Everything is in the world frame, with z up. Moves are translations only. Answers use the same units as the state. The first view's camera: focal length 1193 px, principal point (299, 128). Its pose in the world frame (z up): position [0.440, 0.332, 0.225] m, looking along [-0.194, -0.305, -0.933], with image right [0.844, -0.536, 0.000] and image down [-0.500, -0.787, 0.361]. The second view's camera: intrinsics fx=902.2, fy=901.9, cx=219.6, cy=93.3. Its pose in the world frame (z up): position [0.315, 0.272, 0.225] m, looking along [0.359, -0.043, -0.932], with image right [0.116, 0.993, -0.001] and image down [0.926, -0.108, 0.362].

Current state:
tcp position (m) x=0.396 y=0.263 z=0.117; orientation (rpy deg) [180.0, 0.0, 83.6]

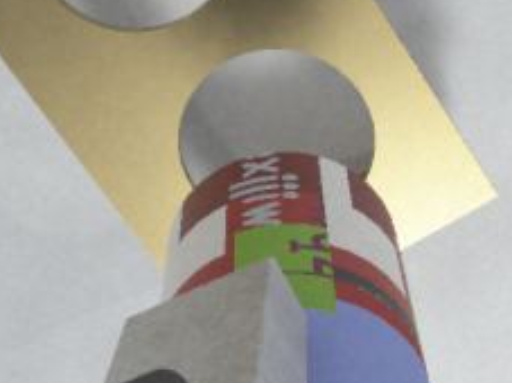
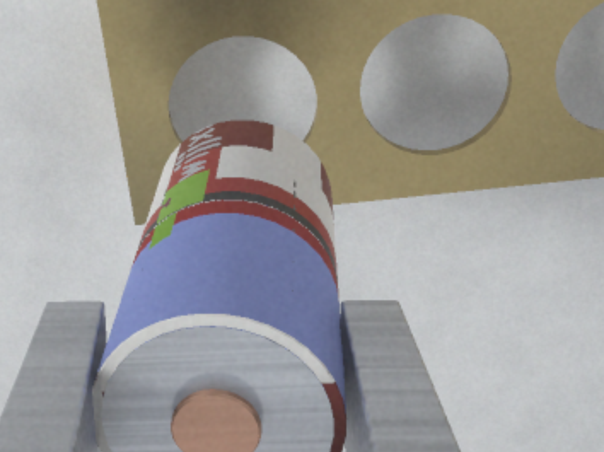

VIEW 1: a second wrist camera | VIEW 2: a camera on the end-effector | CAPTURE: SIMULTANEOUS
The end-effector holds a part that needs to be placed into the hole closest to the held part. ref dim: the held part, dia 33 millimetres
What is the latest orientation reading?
[180.0, 0.0, 83.6]

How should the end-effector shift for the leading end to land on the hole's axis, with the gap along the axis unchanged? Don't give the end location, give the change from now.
x=-0.001 y=0.001 z=0.000
